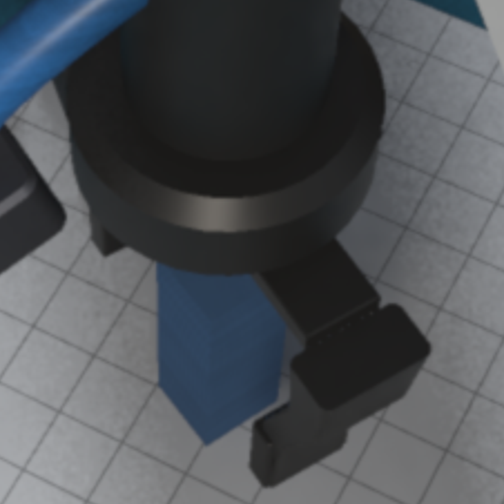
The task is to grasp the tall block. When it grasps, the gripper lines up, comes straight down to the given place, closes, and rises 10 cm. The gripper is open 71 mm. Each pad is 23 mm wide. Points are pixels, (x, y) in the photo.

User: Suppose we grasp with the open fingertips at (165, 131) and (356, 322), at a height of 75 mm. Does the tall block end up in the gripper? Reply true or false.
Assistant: false
